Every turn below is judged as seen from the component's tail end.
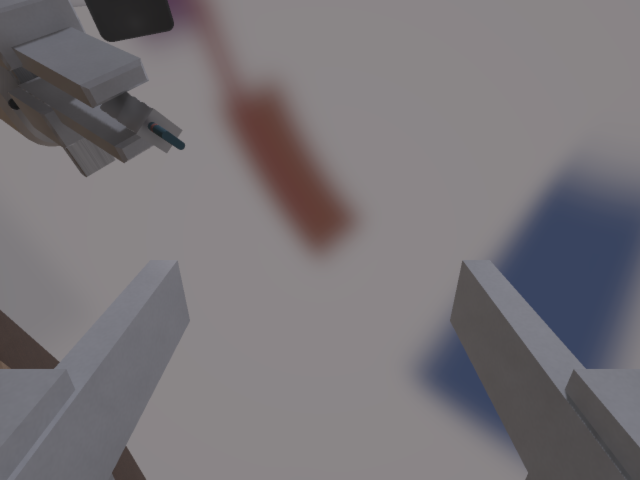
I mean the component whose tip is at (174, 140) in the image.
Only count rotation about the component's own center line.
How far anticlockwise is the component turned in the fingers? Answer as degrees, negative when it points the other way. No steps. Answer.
-30
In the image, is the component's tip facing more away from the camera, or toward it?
toward
